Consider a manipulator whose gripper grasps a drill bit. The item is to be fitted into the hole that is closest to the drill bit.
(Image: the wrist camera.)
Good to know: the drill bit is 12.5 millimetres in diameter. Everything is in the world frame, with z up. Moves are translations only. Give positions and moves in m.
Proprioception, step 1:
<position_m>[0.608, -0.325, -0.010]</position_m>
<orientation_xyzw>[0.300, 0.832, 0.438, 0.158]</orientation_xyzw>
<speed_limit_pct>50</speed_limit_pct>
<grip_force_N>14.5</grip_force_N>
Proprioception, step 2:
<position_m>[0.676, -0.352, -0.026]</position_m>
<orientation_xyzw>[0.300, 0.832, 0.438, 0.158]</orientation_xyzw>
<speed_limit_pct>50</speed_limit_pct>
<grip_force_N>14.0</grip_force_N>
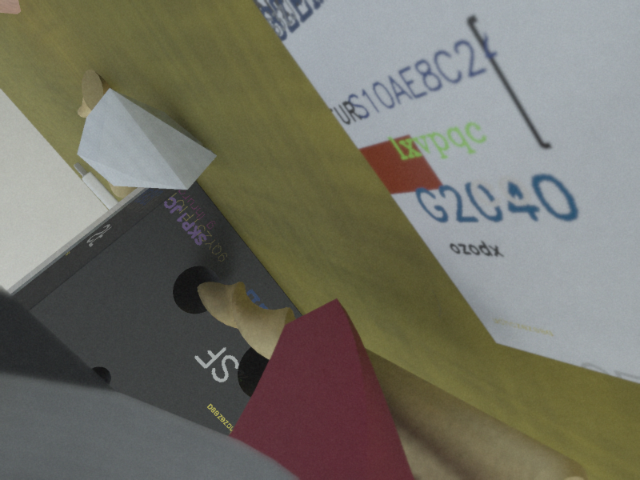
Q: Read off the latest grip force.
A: 14.0 N
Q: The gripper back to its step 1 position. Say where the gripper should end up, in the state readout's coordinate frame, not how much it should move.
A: [0.608, -0.325, -0.010]
